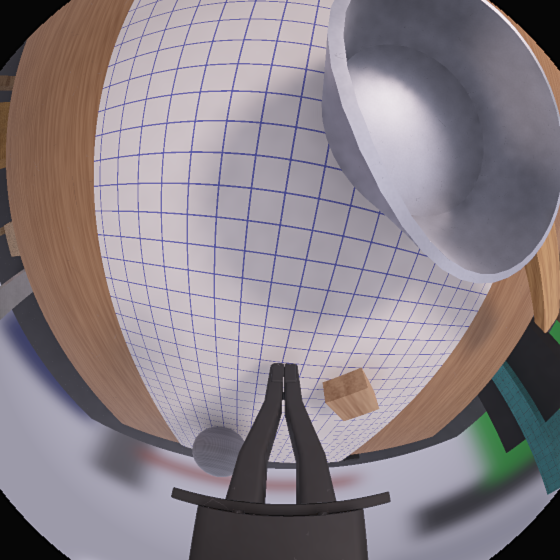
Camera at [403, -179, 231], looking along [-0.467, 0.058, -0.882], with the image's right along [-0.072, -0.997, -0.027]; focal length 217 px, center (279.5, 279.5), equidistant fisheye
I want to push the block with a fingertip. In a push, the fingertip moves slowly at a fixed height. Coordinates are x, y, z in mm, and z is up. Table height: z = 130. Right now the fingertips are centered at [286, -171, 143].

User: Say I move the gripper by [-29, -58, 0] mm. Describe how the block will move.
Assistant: It slides, and turns clockwise by about 25° (seen from above).
